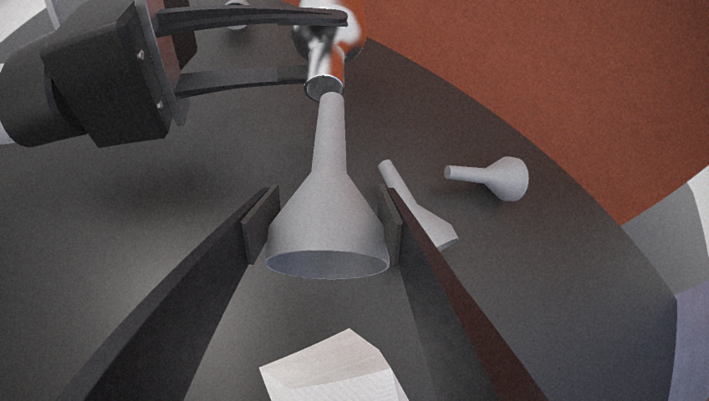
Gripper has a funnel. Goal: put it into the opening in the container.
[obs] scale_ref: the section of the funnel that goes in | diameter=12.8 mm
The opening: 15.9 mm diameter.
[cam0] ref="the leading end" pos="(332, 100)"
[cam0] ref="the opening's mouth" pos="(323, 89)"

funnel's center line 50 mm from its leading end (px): (327, 205)
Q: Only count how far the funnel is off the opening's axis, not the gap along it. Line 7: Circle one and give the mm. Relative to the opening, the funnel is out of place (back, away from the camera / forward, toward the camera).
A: Forward, toward the camera, 3.0 mm
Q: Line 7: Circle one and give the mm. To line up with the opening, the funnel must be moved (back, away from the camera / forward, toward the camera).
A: Back, away from the camera, 3.0 mm
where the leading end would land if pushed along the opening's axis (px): (332, 85)
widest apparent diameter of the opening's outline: 34 px
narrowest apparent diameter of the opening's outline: 25 px
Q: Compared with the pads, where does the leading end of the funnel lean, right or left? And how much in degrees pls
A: 0 degrees
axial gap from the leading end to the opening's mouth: 10.2 mm
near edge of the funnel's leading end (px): (332, 92)
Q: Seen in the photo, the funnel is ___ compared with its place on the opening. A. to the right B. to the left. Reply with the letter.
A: A
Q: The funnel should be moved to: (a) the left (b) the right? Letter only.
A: a
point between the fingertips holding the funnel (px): (328, 200)
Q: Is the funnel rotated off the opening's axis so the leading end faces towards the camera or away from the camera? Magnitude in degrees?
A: 0 degrees
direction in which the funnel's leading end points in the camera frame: [-0.01, -0.90, 0.44]
